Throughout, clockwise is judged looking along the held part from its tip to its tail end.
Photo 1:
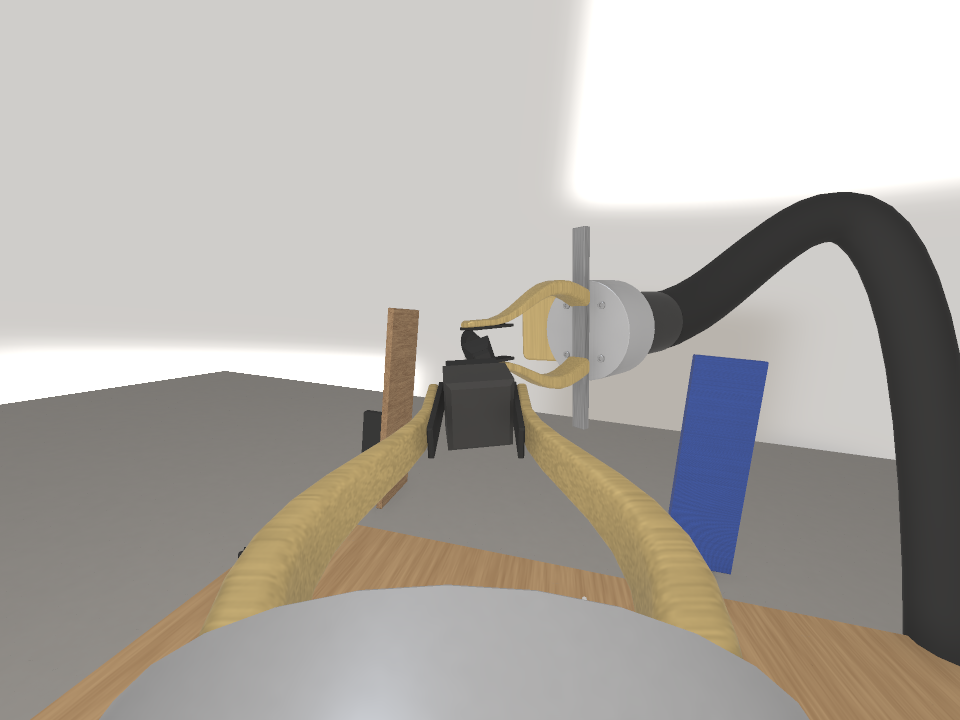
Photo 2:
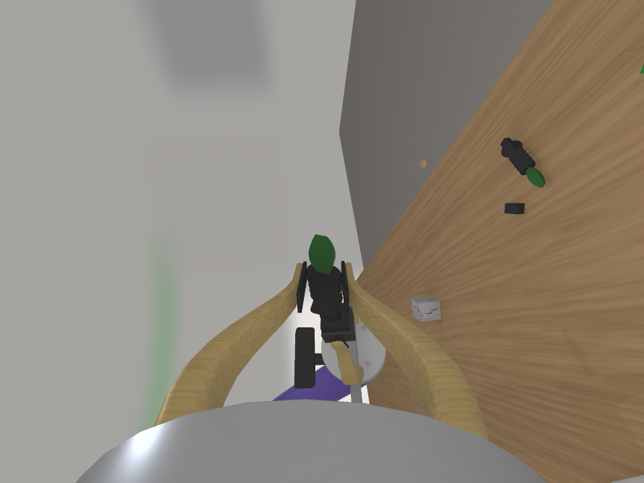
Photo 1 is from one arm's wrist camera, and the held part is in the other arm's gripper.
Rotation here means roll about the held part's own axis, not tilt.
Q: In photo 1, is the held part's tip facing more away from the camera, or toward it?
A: toward
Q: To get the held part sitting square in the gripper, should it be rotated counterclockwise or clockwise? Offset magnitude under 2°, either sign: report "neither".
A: clockwise
